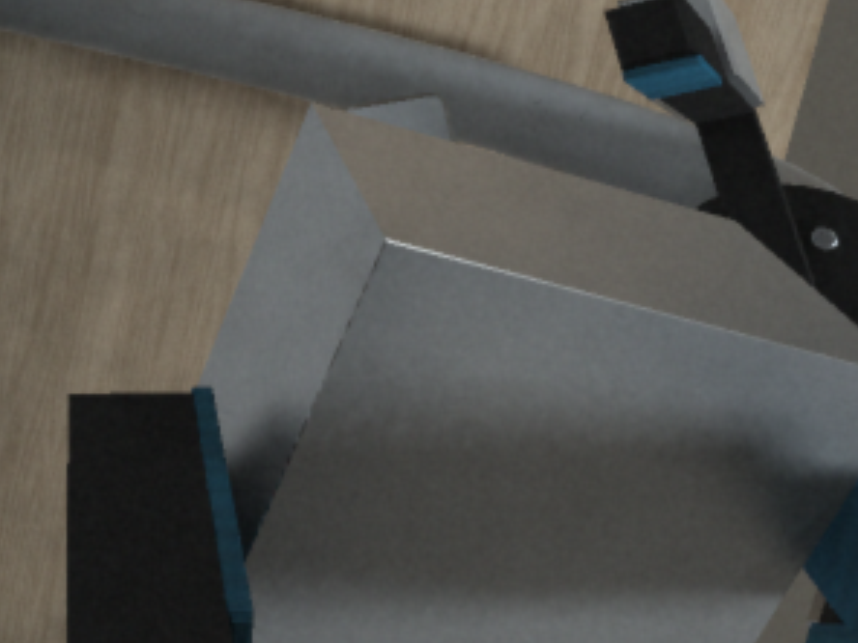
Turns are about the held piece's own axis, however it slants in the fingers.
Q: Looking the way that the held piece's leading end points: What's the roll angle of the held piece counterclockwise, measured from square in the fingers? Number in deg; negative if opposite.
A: -17
